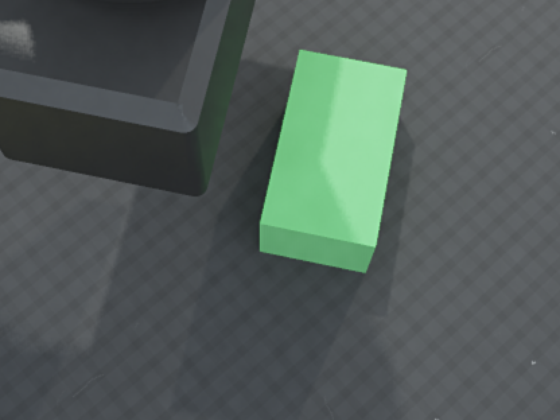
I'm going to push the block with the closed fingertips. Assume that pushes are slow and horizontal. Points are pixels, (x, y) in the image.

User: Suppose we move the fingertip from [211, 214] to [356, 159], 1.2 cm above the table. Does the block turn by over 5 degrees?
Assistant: Yes
